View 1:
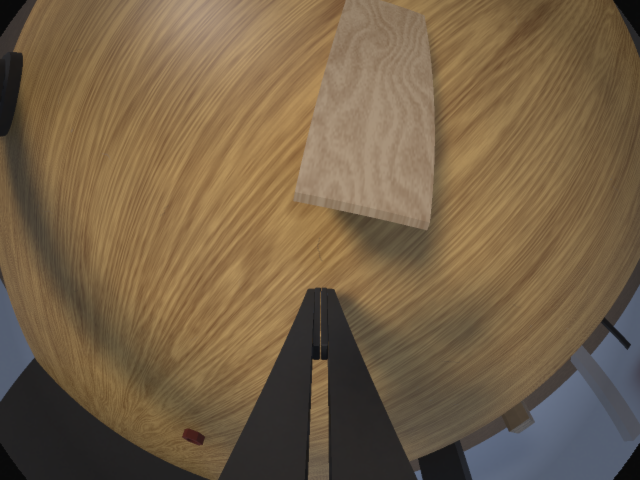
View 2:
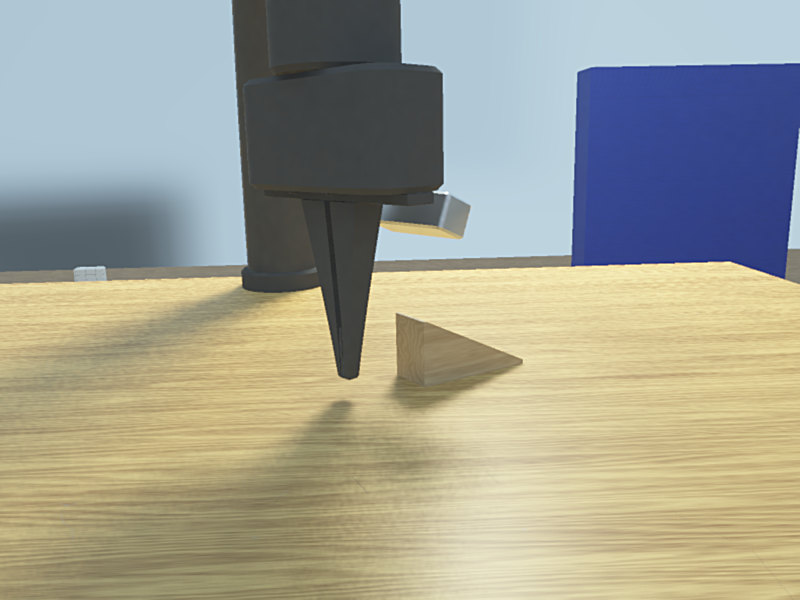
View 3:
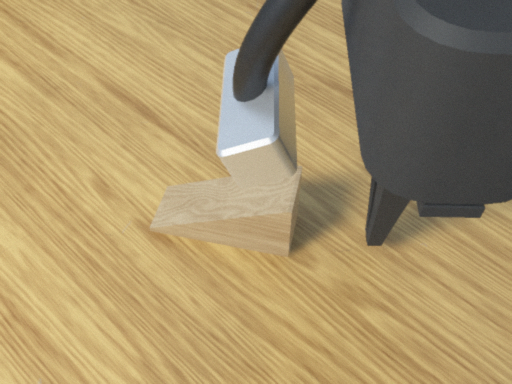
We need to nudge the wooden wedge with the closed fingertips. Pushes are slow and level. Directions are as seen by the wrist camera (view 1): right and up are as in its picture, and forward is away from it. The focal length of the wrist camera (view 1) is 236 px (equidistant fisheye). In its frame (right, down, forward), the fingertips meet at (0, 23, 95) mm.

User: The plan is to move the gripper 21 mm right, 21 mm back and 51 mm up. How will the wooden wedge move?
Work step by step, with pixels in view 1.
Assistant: The push goes from (320, 294) to (382, 155).
In view 1, it goes mostly up.
The center of mass is at (370, 107).
The push's line passes right of the center of mass.
Pushing up, right of the center of mass, turns it counterclockwise.
Answer: It slides, and turns counterclockwise by about 15° (seen from above).

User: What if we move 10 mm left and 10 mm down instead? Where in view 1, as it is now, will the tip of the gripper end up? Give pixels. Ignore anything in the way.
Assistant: (297, 316)

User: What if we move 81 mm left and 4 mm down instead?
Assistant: (157, 294)
